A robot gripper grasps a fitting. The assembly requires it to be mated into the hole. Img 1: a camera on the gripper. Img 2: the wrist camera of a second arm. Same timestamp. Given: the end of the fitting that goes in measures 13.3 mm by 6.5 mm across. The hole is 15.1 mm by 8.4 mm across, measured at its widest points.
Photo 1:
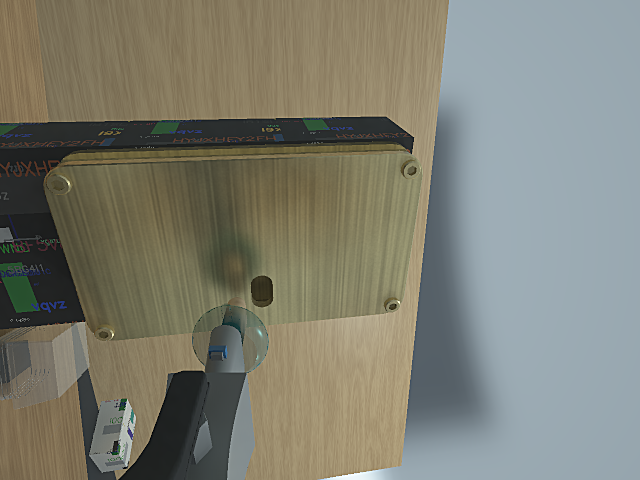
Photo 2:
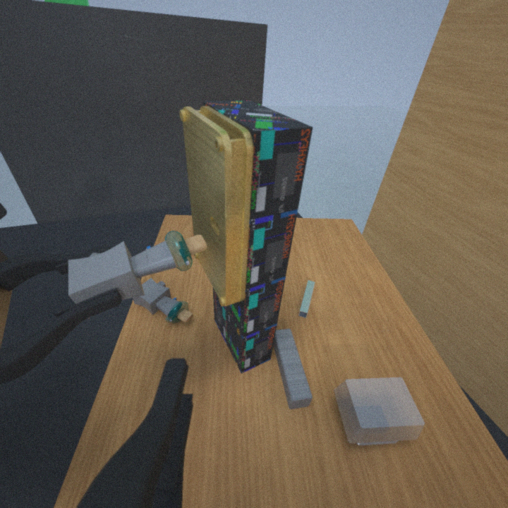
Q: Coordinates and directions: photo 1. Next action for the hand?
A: Swing the fitting's rear end 9° right, pivoting on its tip. Move the fitting 9.2 mm right and 1.2 mm to the near side. Then guide it straight in.

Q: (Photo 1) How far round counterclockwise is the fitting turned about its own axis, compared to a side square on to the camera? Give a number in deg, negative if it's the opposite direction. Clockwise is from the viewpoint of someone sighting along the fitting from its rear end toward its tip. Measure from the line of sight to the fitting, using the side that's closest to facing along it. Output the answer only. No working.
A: 15
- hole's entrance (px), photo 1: (262,291)
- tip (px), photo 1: (238,309)
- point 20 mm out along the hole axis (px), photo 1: (265,326)
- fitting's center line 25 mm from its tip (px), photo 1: (226,360)
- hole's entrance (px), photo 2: (214,225)
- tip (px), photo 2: (203,241)
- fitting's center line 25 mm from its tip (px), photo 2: (165,255)
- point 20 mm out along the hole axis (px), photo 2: (183,232)
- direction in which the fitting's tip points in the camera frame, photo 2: [0.88, -0.37, 0.31]
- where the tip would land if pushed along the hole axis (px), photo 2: (215,238)
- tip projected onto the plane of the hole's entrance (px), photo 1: (238,296)
